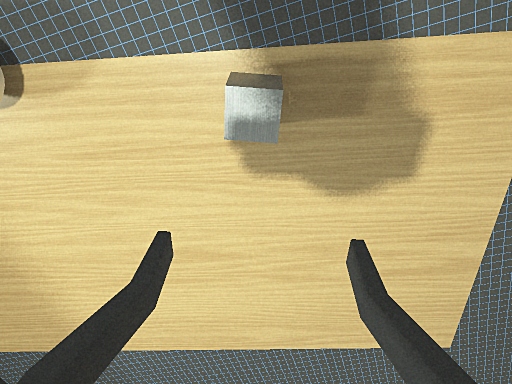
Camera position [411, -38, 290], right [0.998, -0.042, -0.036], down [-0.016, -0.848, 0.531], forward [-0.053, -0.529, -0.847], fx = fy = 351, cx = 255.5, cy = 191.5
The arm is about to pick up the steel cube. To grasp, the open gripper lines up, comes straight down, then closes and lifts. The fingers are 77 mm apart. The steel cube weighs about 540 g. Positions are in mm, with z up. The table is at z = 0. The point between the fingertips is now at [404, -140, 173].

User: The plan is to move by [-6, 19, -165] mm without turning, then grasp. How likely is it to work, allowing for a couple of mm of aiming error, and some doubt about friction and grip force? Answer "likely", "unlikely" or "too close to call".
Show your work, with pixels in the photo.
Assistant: Open fingertips: [209, 92] and [305, 95]
Their height above the table: 8 mm
Way in: clear.
The fingers overlap it by 33 mm from their tips.
Width at the pads: 41 mm
Once gripped, the pads press on it head-on.
Weight: about 540 g
Center of mass: [253, 106], 6 mm horizontally from the middle of where it's gripped
The pads can hold that.
Answer: likely
